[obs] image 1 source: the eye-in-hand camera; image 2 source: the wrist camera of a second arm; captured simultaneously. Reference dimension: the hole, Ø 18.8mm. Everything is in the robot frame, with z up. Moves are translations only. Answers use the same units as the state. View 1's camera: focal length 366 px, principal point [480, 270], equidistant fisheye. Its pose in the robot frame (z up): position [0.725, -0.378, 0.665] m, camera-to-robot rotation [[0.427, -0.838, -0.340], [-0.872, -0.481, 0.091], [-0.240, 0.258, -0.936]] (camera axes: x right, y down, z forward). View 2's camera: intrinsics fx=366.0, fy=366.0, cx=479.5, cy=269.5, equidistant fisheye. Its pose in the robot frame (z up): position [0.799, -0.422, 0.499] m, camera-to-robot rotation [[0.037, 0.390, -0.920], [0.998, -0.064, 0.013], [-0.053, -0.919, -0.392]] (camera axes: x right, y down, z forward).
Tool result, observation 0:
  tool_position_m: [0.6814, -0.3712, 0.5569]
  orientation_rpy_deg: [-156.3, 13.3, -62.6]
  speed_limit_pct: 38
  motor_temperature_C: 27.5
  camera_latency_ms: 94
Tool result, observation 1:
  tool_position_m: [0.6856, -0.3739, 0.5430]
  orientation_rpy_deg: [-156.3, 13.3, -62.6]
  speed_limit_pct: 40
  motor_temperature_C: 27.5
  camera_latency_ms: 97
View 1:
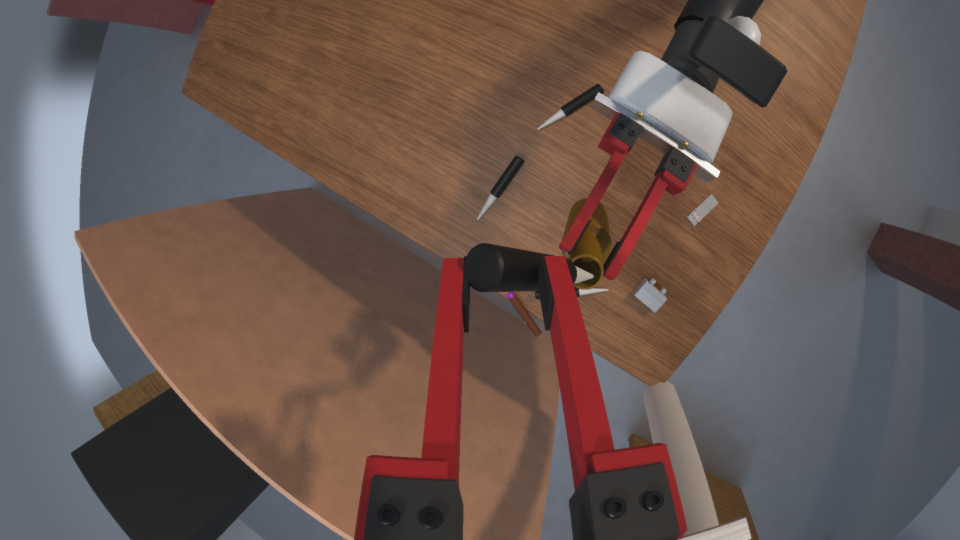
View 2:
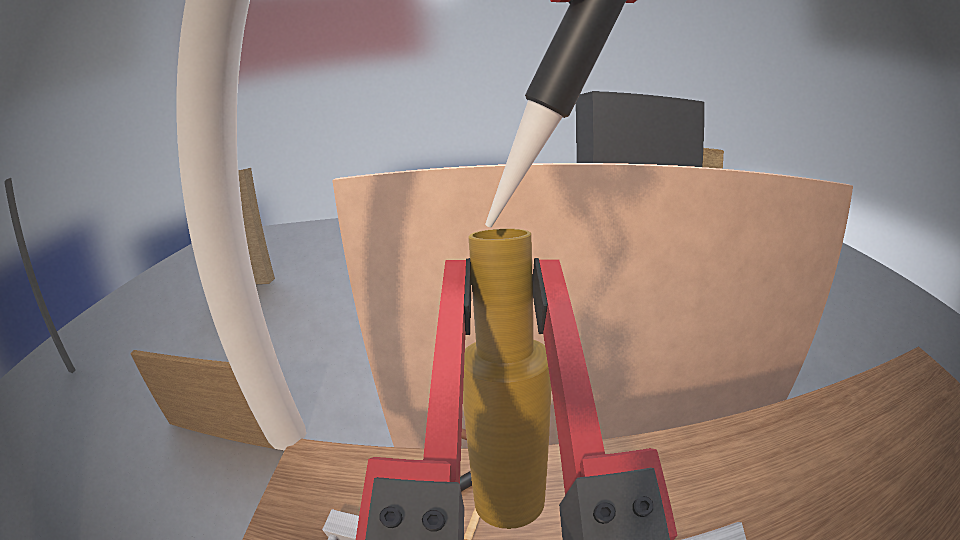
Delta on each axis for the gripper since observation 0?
[0.0042, -0.0027, -0.0139]
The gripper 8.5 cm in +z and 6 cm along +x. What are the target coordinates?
[0.7456, -0.3739, 0.6280]
